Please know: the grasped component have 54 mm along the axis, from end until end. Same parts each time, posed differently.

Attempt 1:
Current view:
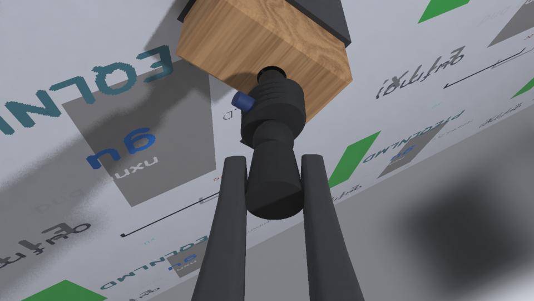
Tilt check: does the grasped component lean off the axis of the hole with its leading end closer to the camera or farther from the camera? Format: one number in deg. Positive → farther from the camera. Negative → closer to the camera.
0
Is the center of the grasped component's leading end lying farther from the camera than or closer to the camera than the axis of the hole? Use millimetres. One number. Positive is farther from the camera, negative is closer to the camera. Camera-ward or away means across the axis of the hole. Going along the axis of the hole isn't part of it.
0.0
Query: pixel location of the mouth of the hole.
(271, 78)
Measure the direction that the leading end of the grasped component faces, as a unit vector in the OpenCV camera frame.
[-0.01, -0.71, 0.70]

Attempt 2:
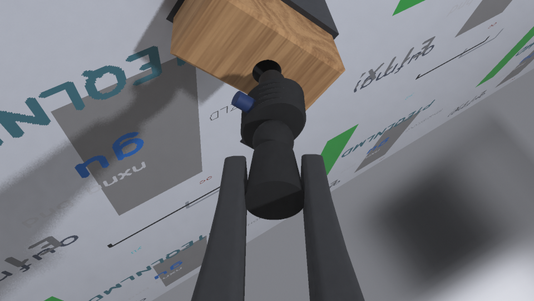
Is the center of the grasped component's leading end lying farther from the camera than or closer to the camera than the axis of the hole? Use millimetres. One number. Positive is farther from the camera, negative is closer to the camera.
0.7
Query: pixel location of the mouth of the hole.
(266, 72)
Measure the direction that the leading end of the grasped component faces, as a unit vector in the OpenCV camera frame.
[-0.01, -0.71, 0.70]

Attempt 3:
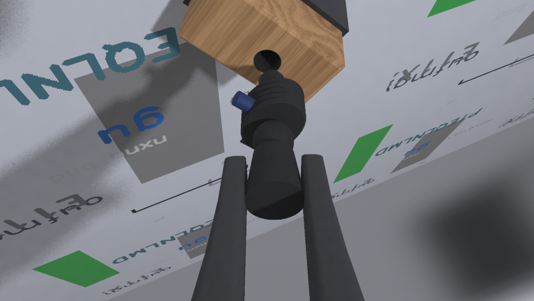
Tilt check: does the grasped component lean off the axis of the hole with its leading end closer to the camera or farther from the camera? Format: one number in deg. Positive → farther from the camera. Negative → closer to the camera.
1
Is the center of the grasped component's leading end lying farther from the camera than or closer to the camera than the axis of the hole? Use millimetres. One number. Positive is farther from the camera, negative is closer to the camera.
-1.1
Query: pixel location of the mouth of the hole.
(267, 61)
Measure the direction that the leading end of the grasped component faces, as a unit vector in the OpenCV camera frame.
[-0.01, -0.71, 0.70]

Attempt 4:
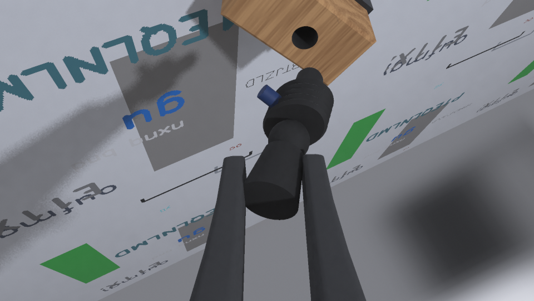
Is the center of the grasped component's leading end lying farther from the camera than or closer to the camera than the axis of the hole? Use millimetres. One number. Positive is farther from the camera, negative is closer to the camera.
-2.8
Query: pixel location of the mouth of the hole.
(304, 38)
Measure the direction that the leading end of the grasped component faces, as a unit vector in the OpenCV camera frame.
[0.27, -0.72, 0.64]

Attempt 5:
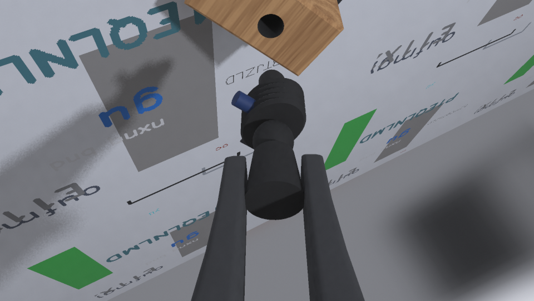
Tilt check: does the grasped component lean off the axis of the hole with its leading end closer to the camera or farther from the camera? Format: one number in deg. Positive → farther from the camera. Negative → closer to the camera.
0
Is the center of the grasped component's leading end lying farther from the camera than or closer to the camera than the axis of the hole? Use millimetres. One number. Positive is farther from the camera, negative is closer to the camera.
3.9
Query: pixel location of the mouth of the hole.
(270, 26)
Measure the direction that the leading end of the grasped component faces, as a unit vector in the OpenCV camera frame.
[-0.01, -0.71, 0.70]

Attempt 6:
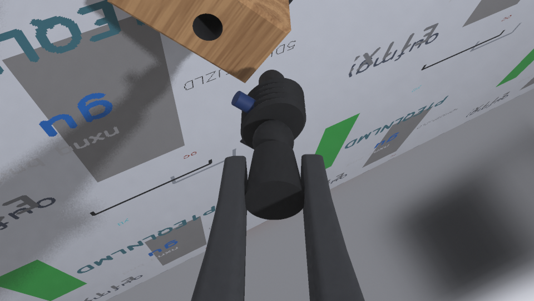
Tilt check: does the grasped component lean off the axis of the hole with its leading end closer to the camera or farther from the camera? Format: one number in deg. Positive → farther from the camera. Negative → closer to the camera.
0
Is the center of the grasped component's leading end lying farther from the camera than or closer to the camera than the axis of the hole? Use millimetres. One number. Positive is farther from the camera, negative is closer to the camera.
11.5
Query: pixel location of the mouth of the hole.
(207, 27)
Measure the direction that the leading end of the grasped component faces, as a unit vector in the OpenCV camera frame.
[-0.01, -0.71, 0.70]

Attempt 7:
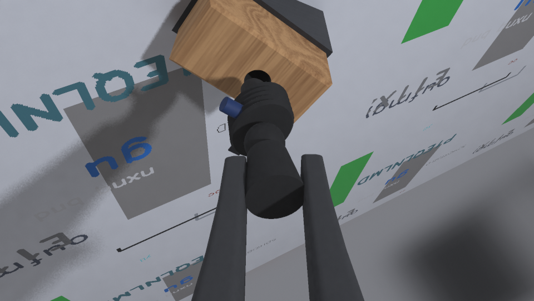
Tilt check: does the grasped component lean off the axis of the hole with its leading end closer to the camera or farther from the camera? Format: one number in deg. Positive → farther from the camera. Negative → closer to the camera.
1
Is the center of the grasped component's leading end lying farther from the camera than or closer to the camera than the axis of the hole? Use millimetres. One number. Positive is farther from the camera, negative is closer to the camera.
-4.6
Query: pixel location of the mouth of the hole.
(257, 81)
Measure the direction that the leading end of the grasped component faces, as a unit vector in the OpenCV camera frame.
[-0.13, -0.64, 0.75]

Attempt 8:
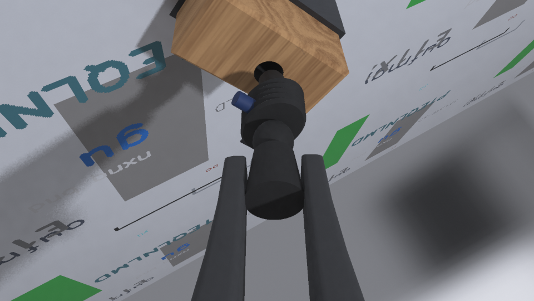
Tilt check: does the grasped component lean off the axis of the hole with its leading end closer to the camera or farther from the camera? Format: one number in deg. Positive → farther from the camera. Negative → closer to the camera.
2
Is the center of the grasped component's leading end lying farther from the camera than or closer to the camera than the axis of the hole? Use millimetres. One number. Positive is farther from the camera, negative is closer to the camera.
1.6
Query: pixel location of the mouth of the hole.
(268, 73)
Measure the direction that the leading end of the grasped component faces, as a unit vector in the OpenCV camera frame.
[-0.01, -0.71, 0.70]
